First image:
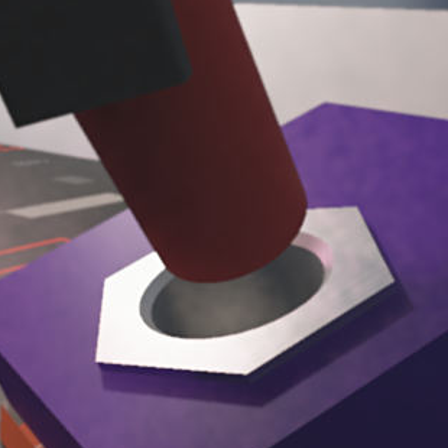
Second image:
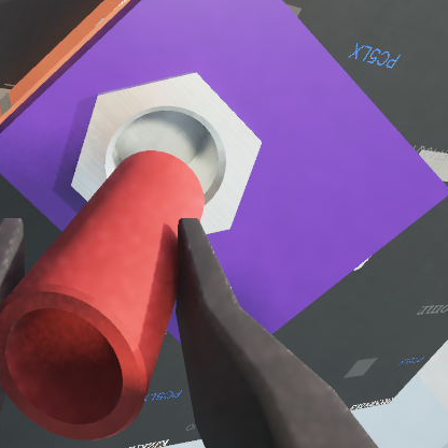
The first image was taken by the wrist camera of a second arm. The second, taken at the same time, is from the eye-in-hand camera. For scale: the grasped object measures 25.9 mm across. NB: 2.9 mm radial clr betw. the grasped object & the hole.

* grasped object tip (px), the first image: [229, 222]
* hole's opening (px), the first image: [232, 280]
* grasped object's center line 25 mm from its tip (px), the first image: [171, 104]
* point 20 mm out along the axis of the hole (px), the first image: [200, 179]
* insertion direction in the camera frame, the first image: [0.34, 0.81, 0.47]
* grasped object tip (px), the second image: [155, 196]
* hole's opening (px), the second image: [165, 164]
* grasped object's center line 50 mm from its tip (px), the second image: [90, 314]
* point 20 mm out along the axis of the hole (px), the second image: [173, 195]
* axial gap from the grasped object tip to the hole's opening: 13.3 mm
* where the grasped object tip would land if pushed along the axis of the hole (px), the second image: [152, 176]
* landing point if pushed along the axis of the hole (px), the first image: [250, 289]
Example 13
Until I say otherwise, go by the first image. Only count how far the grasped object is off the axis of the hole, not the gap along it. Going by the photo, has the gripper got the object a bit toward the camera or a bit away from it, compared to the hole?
A bit toward the camera, 4.9 mm.
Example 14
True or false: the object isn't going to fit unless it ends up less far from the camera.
False
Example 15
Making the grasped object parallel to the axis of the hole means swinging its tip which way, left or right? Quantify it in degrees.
left, 7°
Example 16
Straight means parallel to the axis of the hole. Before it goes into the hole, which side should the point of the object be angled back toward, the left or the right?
It should be angled back toward the left.
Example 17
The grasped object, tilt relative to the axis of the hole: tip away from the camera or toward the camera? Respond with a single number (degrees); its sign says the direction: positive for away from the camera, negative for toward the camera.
+16
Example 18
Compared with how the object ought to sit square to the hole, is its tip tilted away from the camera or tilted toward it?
Away from the camera
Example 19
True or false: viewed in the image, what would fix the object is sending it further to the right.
False
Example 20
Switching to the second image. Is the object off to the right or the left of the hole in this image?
The left
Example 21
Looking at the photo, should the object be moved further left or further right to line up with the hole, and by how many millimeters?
Further right, 4.6 mm
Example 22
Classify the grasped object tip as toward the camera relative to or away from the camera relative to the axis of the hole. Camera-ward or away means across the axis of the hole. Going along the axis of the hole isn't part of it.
away
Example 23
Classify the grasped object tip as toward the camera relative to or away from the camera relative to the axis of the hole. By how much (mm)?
away, 2.9 mm
